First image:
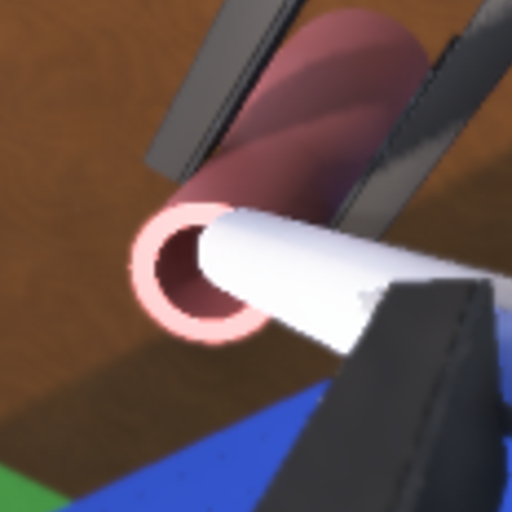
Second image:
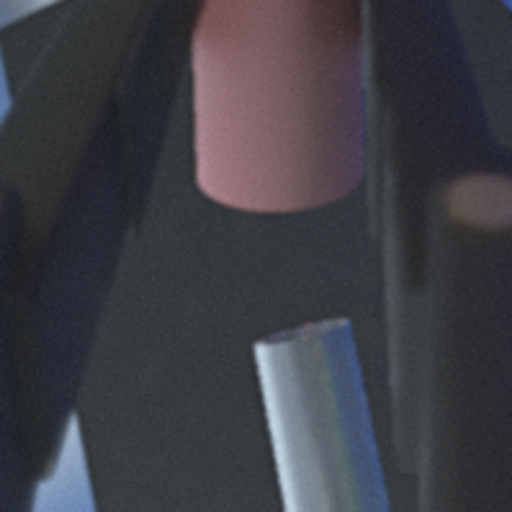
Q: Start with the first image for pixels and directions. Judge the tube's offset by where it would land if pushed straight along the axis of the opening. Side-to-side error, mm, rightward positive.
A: 8 mm
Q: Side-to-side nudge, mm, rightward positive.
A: -8 mm
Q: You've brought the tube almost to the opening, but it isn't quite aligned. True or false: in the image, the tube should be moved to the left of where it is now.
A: True
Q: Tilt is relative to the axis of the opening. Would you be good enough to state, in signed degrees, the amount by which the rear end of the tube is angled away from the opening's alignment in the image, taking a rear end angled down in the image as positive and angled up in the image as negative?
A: -13°
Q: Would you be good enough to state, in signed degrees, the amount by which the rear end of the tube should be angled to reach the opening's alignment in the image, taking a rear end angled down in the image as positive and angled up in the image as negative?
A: +13°
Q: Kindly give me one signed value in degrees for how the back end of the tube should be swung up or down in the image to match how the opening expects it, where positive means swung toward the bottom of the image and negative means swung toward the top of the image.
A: +13°
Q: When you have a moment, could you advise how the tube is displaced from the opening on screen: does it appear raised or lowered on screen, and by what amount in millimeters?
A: Raised, 7 mm
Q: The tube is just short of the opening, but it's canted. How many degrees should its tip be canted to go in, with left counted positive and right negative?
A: -25°
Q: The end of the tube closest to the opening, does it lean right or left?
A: It leans left.
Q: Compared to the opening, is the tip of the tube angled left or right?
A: Left.
